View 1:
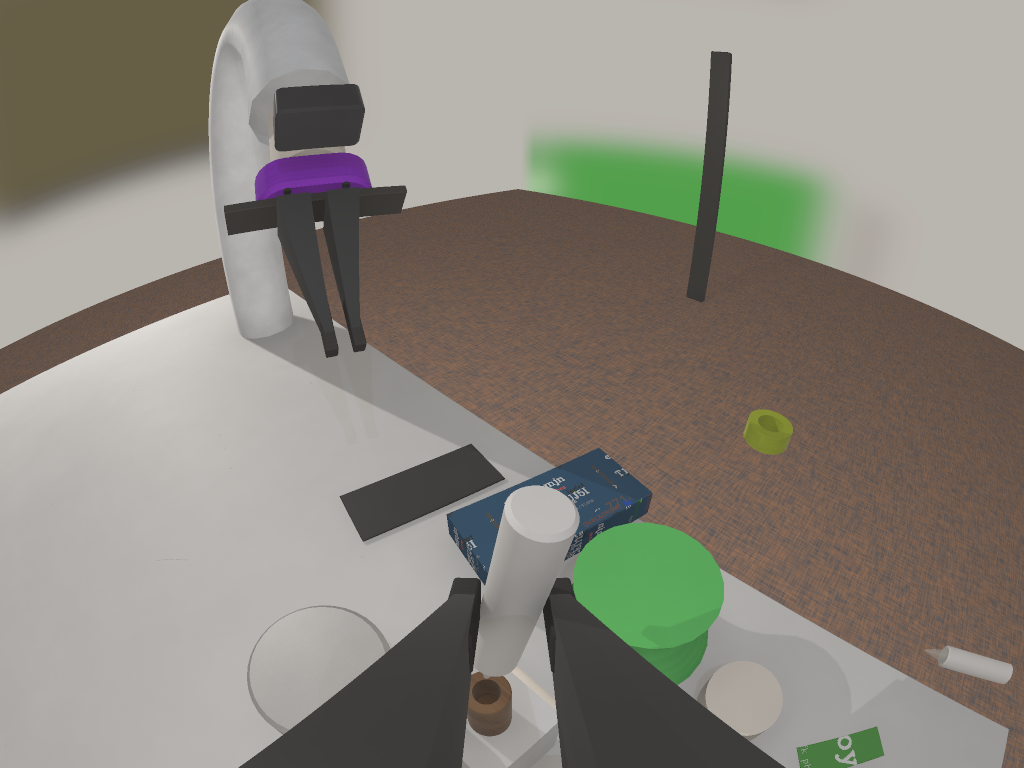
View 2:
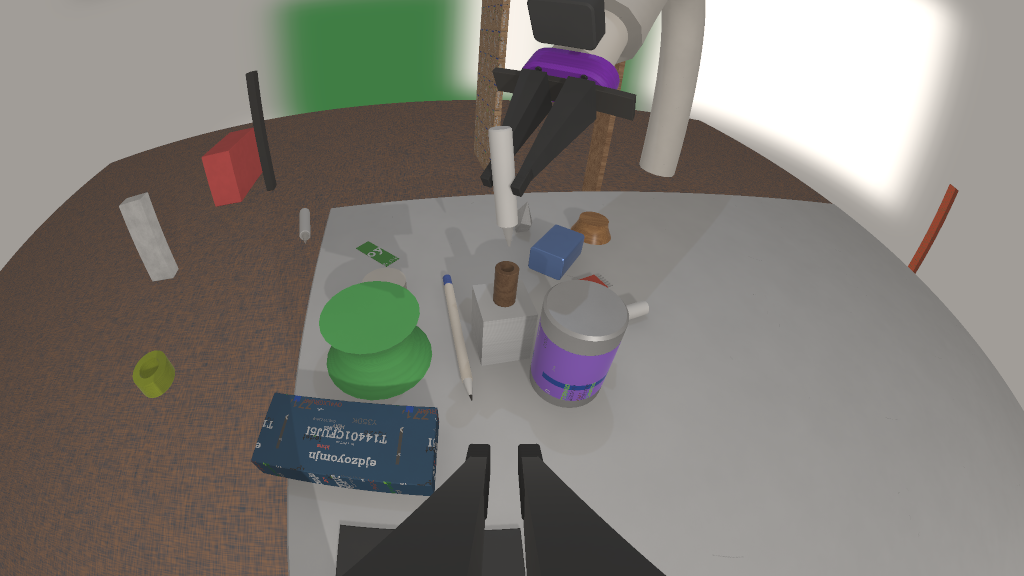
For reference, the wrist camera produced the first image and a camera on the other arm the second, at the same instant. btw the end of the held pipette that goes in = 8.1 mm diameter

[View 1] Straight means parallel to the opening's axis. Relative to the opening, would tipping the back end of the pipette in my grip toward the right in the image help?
No
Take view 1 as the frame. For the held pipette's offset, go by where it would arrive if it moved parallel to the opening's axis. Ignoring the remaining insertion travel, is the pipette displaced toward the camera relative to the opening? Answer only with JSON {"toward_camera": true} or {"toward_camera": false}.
{"toward_camera": true}
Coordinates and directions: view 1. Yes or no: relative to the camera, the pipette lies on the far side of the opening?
No
